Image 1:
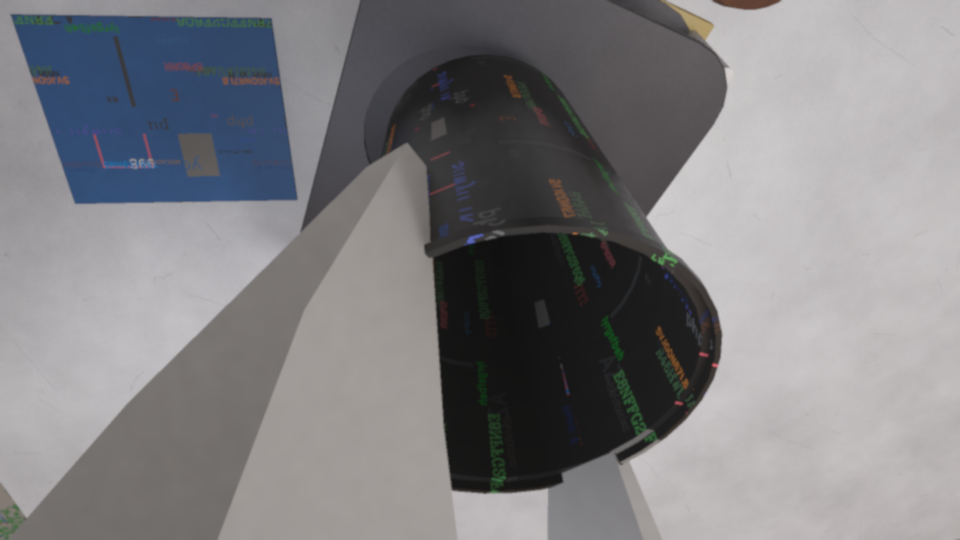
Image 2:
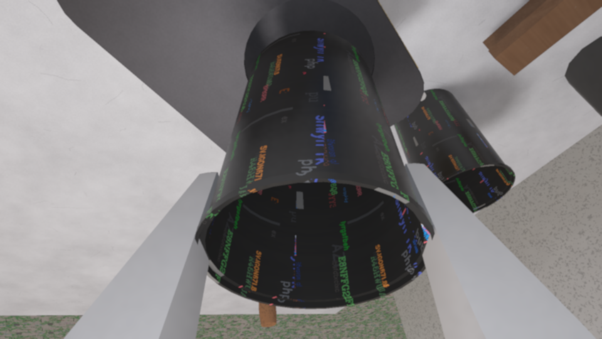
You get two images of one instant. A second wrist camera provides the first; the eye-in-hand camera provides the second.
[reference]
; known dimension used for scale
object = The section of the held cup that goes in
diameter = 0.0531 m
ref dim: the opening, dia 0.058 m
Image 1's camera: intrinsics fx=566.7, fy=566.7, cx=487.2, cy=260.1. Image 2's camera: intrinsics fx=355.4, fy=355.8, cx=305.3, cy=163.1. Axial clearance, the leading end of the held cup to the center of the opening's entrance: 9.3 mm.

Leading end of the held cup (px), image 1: (482, 151)
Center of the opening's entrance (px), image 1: (463, 145)
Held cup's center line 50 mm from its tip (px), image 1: (502, 263)
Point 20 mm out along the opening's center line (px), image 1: (462, 181)
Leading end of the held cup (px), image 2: (310, 89)
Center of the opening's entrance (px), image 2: (309, 66)
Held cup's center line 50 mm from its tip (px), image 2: (312, 172)
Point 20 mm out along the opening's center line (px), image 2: (310, 88)
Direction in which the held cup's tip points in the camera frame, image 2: [-0.01, -0.70, 0.71]
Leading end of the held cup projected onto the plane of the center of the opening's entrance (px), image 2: (309, 79)
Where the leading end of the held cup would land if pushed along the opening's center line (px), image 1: (482, 135)
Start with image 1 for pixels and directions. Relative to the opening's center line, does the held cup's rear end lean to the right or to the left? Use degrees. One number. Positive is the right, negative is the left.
+4.2
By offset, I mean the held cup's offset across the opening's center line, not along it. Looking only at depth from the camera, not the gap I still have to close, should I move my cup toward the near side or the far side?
Toward the far side.
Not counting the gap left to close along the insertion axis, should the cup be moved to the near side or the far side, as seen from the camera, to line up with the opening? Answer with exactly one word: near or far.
far
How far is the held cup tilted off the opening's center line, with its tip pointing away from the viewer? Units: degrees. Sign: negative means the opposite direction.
+1.8
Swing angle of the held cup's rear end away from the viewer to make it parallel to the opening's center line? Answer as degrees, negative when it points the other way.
+1.8
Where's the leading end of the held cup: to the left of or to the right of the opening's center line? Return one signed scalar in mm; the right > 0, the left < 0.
+5
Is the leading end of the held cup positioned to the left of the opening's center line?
No
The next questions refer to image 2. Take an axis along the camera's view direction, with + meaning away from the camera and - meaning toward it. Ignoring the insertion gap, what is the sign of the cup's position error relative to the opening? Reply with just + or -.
+
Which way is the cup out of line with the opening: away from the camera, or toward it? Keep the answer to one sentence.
It is out of line away from the camera.
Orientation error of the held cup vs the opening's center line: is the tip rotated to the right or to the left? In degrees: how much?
Right, 0.9 degrees
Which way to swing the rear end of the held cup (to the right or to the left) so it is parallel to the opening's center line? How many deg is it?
Right, 0.9 degrees
